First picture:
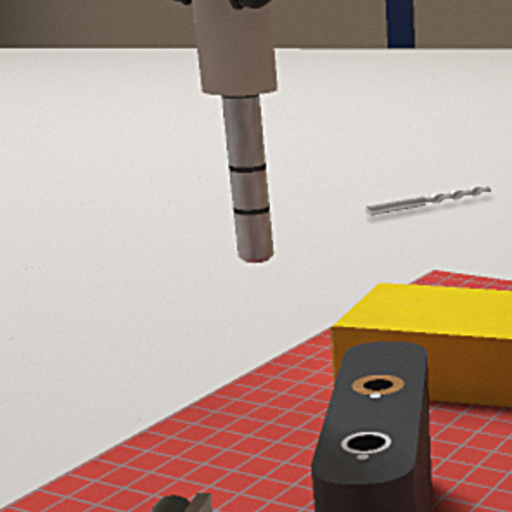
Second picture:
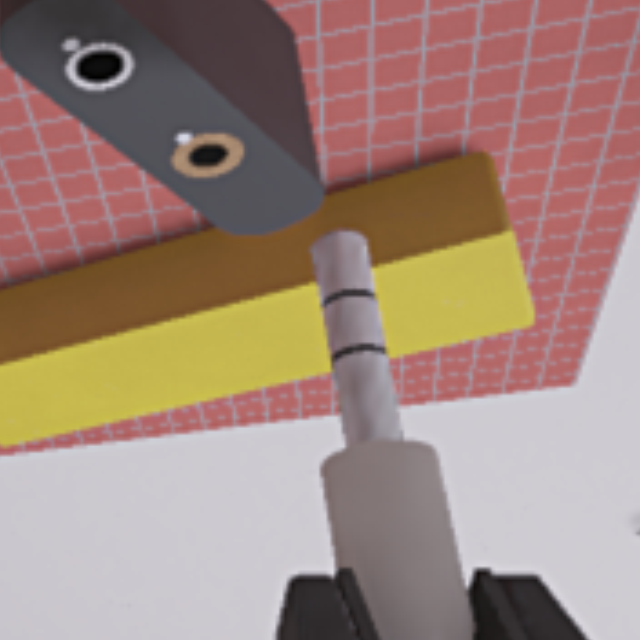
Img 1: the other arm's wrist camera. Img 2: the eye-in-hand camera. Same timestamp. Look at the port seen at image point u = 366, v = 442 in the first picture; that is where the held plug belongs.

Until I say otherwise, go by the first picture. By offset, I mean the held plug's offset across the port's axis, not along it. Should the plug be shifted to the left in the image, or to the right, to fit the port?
It should be shifted to the right.
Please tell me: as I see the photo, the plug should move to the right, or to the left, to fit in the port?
To the right
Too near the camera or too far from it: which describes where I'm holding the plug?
Too far from it.
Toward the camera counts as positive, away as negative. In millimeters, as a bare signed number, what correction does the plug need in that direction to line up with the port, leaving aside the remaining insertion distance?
21.6
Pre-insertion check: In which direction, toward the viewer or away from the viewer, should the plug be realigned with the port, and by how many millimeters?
Toward the viewer, 21.6 mm
